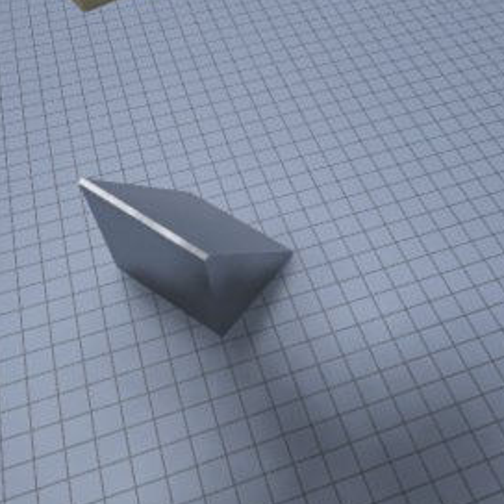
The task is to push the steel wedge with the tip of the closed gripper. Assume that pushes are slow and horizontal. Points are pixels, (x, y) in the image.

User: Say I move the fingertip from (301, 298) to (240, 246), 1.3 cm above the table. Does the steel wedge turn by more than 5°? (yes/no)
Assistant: yes
